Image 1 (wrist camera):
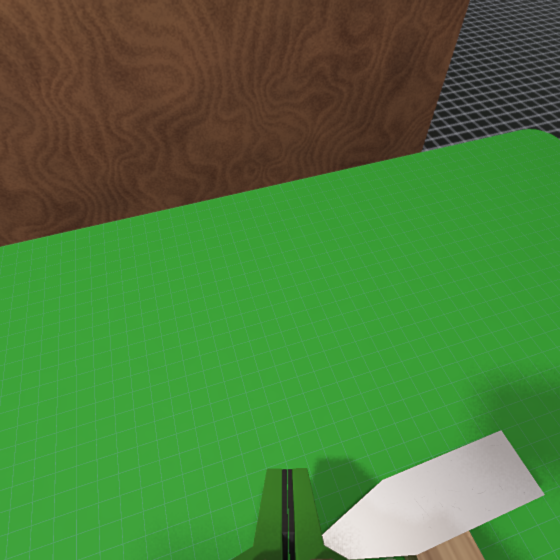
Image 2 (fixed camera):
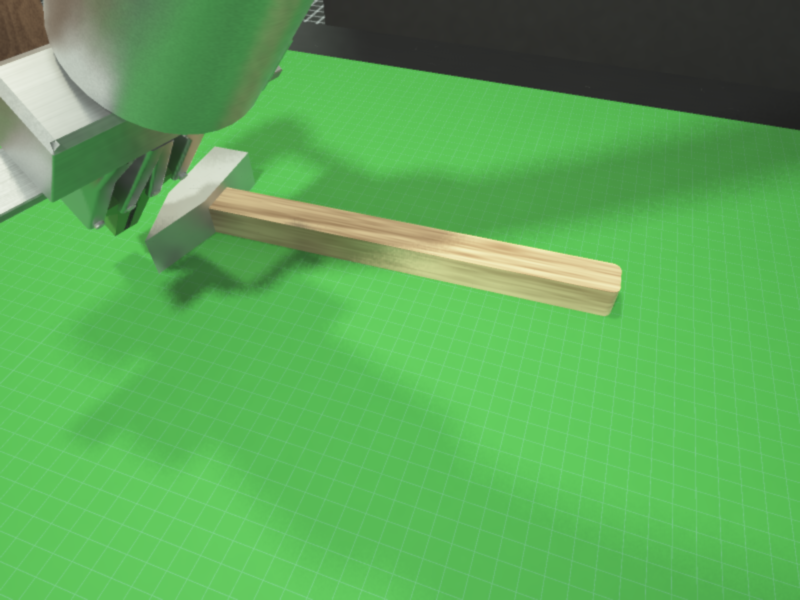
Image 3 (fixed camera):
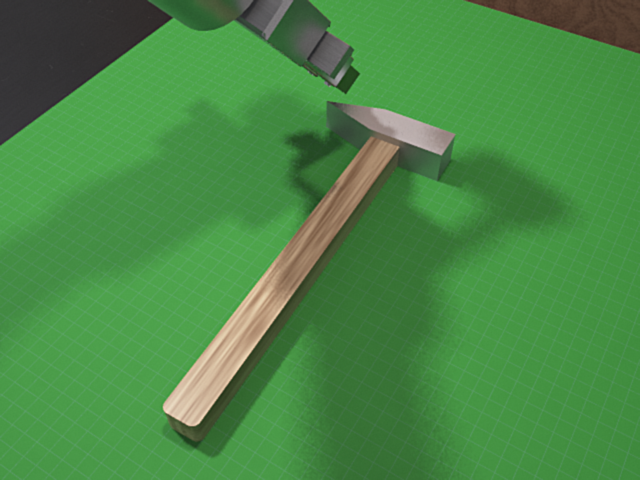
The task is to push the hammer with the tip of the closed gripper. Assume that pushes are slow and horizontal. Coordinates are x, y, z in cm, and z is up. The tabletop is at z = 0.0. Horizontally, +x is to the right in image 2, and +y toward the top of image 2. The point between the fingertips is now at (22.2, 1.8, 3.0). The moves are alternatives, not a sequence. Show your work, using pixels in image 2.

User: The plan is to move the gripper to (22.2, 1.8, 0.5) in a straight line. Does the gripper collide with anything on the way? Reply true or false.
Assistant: Path of the gripper's tip: (115, 216) to (132, 253)
Height above the table: 3.0 cm to 0.5 cm
After 1.2 cm, a finger hits the hammer at (149, 231).
Answer: true

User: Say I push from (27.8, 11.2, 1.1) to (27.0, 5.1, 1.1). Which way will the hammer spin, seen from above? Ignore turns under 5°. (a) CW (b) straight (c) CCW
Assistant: Center of mass: (231, 205)
Path: (264, 146) to (232, 206)
Looking along the push, its line passes 0.1 cm left of the center of mass.
That leaves almost no lever to turn it.
Answer: b
